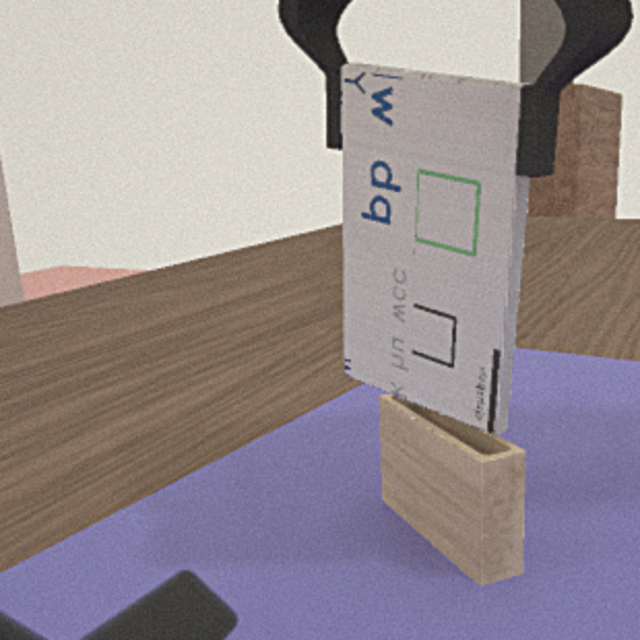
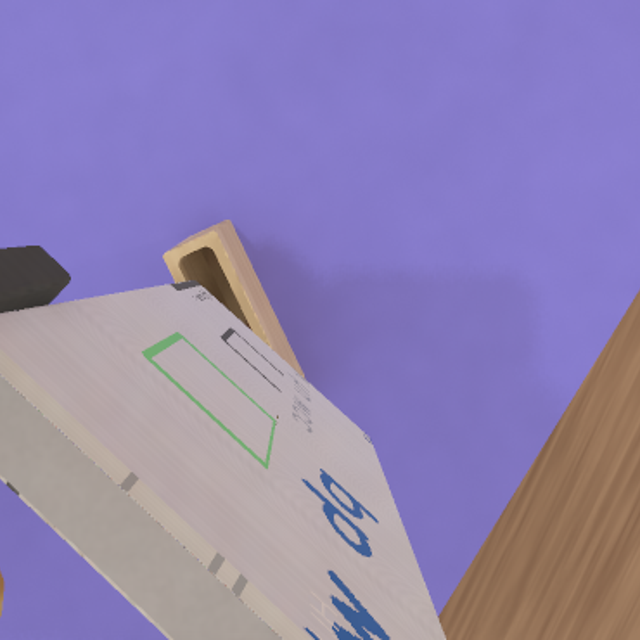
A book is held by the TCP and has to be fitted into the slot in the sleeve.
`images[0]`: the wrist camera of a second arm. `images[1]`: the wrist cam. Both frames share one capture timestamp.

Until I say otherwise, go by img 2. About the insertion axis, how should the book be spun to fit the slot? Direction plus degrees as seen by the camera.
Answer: CW 23.5°
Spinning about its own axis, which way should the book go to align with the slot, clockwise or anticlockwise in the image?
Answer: It should go clockwise.
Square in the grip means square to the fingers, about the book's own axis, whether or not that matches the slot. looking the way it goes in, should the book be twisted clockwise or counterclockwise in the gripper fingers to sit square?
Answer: clockwise
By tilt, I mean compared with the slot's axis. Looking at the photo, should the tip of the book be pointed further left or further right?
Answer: It should be pointed further left.
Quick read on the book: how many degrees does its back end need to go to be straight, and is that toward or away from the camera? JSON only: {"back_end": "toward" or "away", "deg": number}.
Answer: {"back_end": "away", "deg": 8.5}
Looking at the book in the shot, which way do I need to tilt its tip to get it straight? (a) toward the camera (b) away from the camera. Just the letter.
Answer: a
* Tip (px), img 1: [421, 400]
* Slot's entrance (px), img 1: [445, 420]
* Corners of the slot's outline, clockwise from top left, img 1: [388, 396], [414, 391], [514, 449], [484, 456]
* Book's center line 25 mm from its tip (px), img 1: [424, 329]
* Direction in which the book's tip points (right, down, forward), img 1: [-0.04, 0.89, 0.45]
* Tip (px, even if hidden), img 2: [272, 368]
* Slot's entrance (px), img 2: [244, 358]
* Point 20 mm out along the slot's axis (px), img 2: [239, 386]
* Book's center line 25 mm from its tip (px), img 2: [265, 391]
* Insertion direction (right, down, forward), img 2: [-0.04, -0.08, 1.00]
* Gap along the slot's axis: 7 mm
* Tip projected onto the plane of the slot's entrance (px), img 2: [272, 359]
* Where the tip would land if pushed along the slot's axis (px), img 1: [421, 420]
